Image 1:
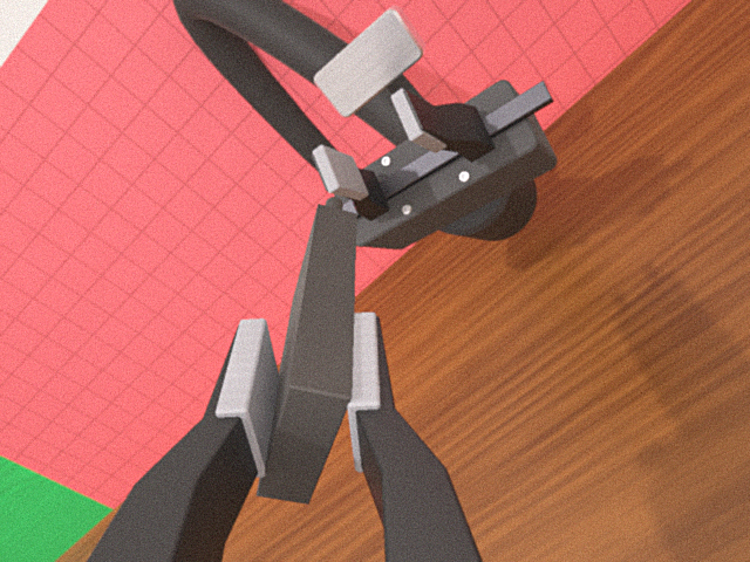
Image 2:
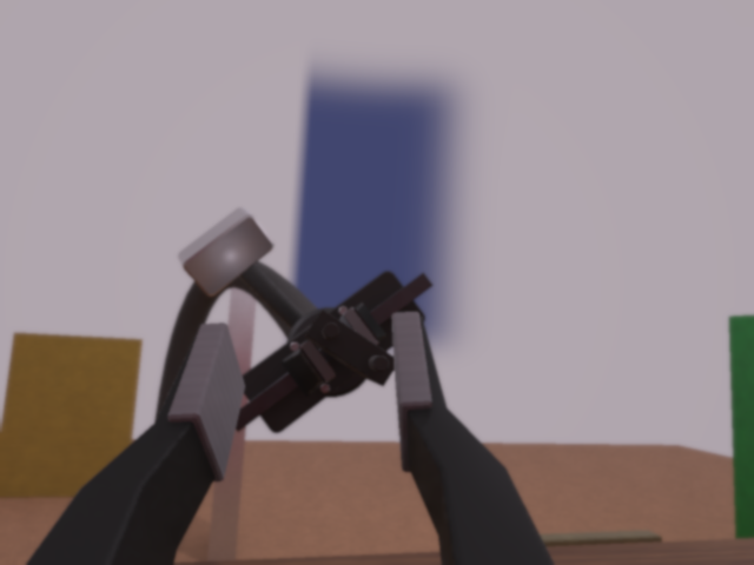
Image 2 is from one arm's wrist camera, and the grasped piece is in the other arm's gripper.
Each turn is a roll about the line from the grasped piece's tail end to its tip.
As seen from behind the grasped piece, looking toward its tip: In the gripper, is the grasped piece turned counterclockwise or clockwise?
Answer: Clockwise
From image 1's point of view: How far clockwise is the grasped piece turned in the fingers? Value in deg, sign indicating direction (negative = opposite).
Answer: +19.8
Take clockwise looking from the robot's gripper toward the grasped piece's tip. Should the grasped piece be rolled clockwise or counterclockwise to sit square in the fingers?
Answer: Counterclockwise
